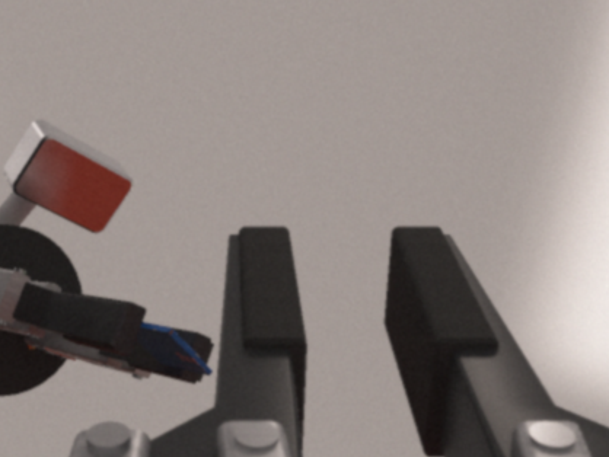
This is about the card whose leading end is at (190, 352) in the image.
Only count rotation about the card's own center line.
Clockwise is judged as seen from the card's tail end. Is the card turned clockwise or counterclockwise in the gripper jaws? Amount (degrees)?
19.1° counterclockwise

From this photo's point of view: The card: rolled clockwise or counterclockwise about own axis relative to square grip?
clockwise
